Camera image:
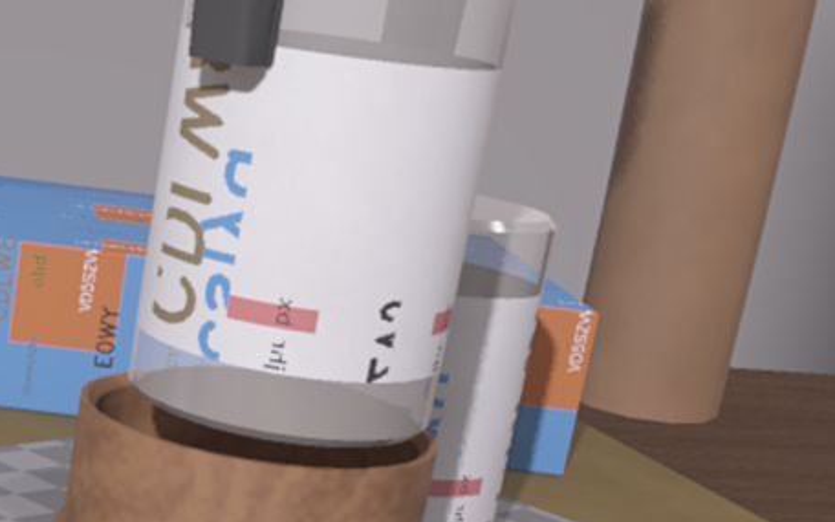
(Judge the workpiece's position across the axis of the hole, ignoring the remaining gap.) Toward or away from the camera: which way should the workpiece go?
Away from the camera
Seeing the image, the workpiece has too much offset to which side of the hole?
The right
